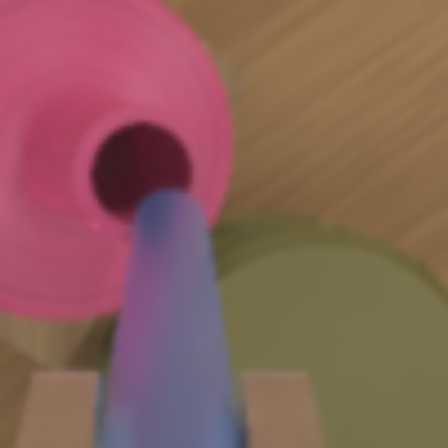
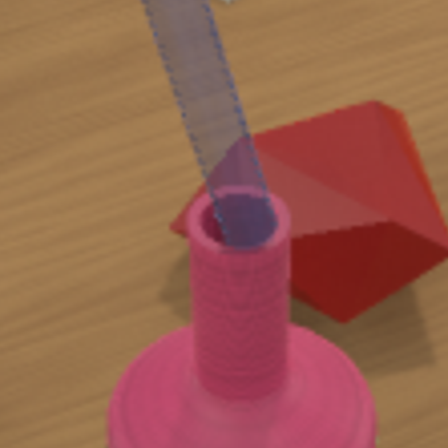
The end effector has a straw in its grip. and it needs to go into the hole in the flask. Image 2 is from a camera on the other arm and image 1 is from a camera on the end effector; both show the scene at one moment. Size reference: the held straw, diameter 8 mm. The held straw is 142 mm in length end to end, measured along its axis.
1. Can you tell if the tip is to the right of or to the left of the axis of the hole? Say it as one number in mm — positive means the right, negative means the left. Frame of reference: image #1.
+2

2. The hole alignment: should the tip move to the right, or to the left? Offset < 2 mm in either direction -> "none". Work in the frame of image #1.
Left

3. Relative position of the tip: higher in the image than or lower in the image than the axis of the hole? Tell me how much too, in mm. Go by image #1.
5 mm lower

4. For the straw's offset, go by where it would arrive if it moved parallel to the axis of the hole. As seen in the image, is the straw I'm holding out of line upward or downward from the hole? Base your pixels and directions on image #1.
downward

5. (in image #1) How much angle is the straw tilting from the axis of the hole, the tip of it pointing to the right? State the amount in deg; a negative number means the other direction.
+14

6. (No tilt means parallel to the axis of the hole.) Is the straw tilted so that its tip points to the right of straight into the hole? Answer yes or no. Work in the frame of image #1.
yes
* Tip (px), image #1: (170, 226)
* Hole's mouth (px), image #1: (141, 174)
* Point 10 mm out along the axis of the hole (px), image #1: (164, 181)
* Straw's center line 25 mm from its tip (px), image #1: (170, 255)
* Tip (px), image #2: (251, 230)
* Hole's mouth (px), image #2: (239, 219)
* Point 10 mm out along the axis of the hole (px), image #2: (238, 165)
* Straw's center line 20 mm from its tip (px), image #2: (213, 117)
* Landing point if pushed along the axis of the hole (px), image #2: (251, 246)
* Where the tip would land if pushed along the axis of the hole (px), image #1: (163, 223)
